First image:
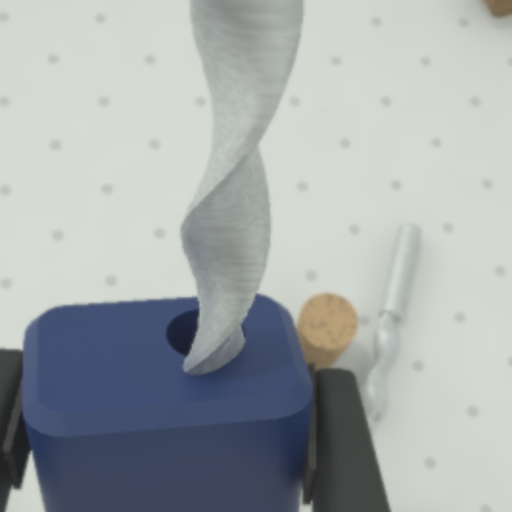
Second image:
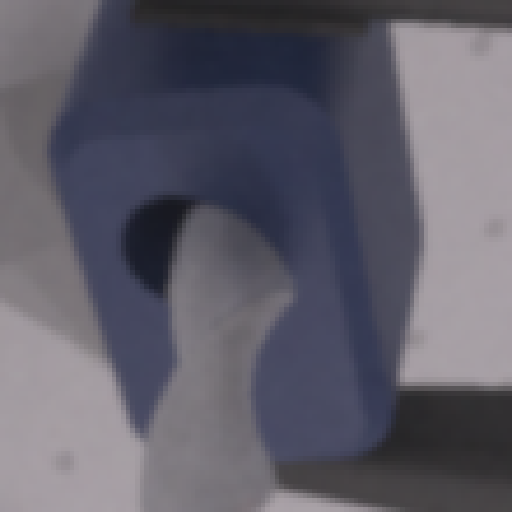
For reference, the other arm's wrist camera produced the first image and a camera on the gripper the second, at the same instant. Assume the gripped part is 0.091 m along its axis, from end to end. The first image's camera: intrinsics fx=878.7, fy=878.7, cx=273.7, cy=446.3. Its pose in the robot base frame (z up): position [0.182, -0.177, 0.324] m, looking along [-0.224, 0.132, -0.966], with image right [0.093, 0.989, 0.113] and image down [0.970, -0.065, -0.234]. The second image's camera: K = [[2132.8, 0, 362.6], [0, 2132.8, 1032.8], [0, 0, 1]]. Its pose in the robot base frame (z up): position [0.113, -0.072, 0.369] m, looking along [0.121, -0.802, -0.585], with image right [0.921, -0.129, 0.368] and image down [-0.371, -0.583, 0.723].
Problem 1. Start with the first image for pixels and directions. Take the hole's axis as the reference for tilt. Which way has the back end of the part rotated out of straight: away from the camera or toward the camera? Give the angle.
Toward the camera, 6°
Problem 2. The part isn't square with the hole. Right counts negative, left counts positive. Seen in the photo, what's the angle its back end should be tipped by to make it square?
3°
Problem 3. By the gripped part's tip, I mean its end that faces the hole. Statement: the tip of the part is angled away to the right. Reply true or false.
false
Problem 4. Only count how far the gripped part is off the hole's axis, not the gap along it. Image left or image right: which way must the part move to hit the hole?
Image left
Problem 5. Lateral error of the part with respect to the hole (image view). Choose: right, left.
Right
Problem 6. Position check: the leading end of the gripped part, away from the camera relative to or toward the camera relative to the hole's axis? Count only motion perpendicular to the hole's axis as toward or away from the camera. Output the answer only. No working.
toward
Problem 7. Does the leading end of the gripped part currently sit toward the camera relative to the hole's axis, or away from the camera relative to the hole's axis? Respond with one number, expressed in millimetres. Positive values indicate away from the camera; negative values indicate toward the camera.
-4.7
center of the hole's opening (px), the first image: [205, 333]
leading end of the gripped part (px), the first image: [214, 353]
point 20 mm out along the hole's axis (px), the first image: [205, 191]
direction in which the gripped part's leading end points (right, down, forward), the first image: [-0.12, 0.60, 0.79]
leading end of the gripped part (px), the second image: [238, 248]
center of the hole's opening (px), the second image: [182, 251]
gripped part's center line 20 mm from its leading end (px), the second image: [219, 400]
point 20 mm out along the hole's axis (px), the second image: [134, 415]
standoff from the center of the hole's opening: 0.8 mm
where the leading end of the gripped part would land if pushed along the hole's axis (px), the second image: [240, 242]
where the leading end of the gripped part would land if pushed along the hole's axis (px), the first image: [214, 358]
